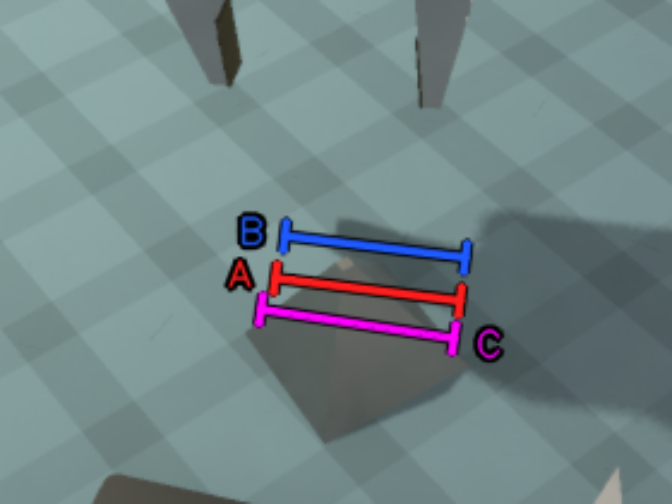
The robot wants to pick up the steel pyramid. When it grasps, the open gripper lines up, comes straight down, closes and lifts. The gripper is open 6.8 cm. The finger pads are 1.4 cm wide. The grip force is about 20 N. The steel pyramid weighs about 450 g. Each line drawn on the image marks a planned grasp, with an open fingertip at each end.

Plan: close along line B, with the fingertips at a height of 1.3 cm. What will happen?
The fingers miss it, and close on air.
